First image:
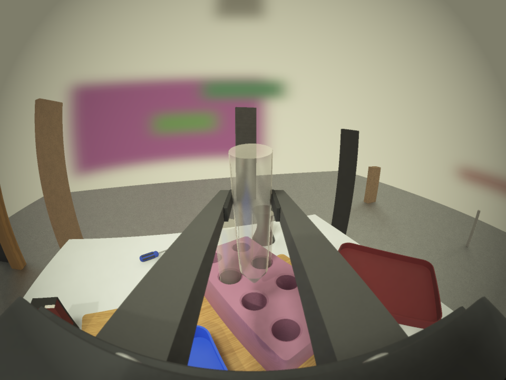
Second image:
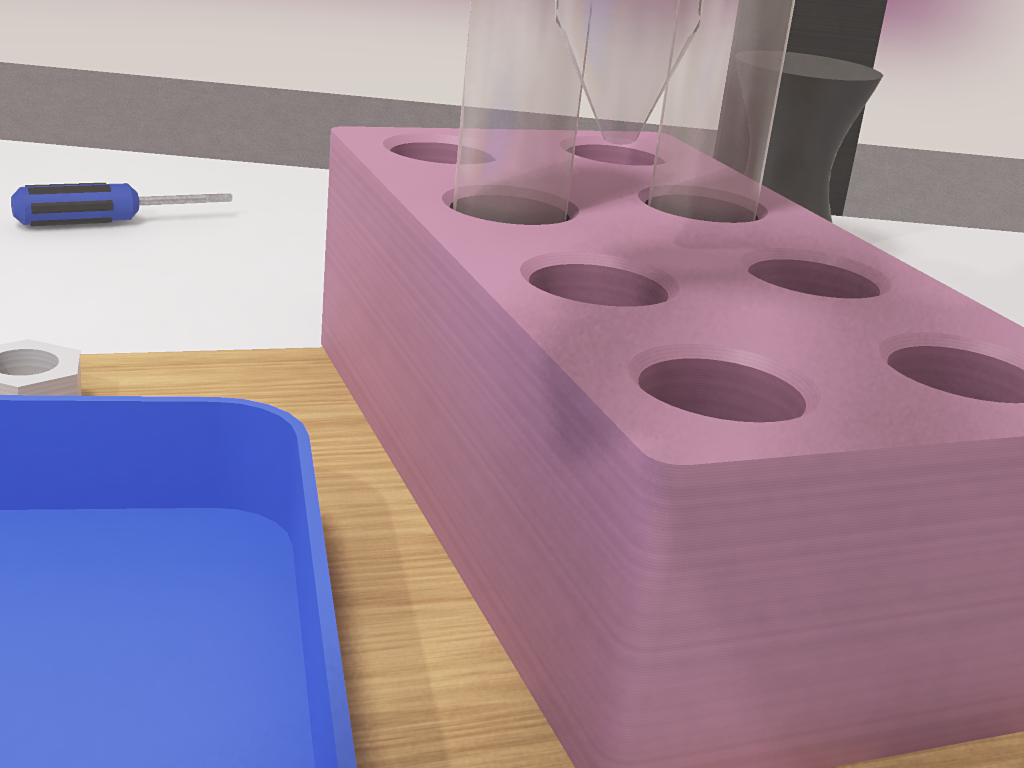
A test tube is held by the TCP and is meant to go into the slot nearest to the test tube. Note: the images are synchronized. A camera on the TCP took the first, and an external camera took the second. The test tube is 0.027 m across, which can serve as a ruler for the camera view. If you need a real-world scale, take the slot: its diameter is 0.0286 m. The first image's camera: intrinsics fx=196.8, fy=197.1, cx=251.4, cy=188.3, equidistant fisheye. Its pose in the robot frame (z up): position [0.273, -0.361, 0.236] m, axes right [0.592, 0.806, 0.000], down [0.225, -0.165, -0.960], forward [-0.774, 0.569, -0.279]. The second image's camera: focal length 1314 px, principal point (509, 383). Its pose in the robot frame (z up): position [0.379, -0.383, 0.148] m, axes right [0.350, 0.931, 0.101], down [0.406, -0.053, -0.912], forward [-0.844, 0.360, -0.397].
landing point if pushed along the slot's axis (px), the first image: (254, 298)
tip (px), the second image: (620, 136)
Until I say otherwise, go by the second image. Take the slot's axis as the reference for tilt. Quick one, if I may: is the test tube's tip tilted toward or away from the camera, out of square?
Away
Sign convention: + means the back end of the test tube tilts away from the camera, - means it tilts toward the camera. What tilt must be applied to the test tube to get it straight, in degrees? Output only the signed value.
+14
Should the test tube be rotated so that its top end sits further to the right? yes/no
yes
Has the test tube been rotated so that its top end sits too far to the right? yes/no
no
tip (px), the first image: (254, 280)
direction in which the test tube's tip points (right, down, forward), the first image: [0.02, 0.86, 0.52]
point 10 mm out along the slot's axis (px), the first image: (254, 294)
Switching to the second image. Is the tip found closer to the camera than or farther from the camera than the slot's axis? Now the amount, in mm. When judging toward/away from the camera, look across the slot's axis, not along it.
farther, 2.8 mm
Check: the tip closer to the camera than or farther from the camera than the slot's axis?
farther
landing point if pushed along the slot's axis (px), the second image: (601, 273)
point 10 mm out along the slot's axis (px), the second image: (606, 230)
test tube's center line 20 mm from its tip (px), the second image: (626, 39)
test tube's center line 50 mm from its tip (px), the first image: (253, 249)
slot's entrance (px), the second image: (599, 277)
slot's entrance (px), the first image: (254, 299)
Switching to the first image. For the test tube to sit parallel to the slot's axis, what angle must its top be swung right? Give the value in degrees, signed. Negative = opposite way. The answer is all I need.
1
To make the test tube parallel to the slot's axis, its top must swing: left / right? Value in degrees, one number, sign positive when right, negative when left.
1
